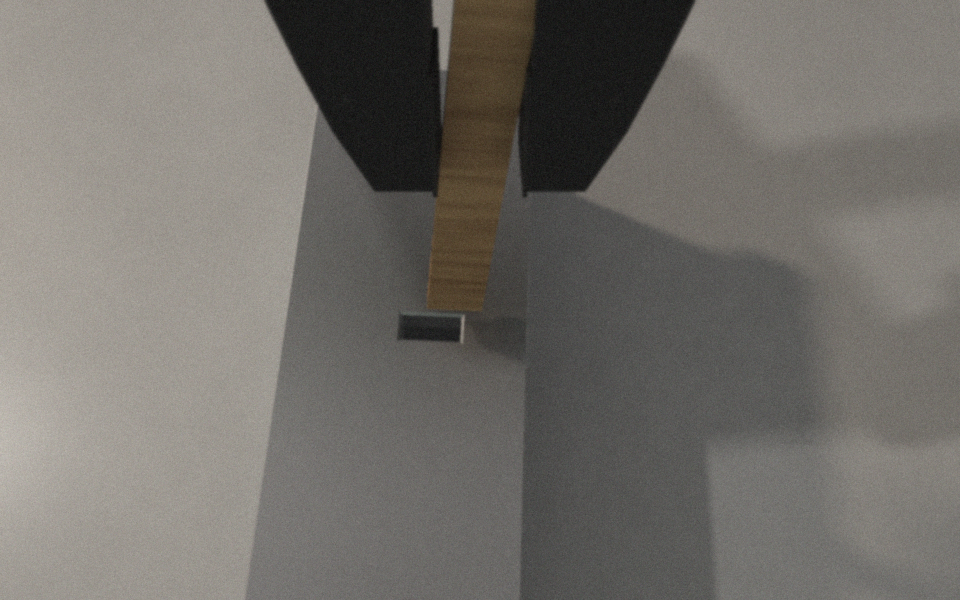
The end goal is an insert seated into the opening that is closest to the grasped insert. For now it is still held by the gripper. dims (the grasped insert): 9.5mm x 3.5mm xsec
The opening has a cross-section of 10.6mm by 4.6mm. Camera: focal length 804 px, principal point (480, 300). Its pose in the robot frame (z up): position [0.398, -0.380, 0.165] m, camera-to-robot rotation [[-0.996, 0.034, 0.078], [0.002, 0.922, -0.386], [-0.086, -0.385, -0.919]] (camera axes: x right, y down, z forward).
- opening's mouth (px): (430, 327)
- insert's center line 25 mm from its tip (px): (467, 205)
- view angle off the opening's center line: 21 deg
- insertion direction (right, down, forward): [0.00, 0.38, 0.92]
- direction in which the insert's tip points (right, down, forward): [-0.10, 0.58, 0.80]
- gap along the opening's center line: 2.8 mm
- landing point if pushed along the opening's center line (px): (454, 309)
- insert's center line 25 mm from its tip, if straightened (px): (449, 238)
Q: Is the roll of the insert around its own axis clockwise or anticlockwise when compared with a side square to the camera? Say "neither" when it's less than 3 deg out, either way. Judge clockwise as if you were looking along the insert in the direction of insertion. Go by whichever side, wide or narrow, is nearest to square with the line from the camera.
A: anticlockwise
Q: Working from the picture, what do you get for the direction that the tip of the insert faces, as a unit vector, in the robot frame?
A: [0.19, 0.23, -0.96]
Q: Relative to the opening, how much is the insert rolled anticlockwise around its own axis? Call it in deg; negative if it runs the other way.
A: 3
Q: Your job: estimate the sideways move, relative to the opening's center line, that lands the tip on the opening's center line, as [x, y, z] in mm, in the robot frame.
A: [4.2, 3.5, 0.3]
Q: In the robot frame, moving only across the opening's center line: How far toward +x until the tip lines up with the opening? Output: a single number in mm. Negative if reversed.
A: 4.2
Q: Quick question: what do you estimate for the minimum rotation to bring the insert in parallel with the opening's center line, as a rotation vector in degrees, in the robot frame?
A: [-13, 6, -1]
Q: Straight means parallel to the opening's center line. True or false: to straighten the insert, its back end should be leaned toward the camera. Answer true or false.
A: true
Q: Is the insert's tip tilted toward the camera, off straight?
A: Yes.
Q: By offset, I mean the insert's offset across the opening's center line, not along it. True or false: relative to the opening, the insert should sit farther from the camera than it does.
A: False
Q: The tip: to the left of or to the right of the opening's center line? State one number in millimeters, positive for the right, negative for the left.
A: 4.6
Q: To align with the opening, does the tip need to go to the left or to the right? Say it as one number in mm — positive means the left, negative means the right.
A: 4.6
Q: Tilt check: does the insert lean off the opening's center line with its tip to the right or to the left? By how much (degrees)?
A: 8 deg left
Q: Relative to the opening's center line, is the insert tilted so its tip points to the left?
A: yes
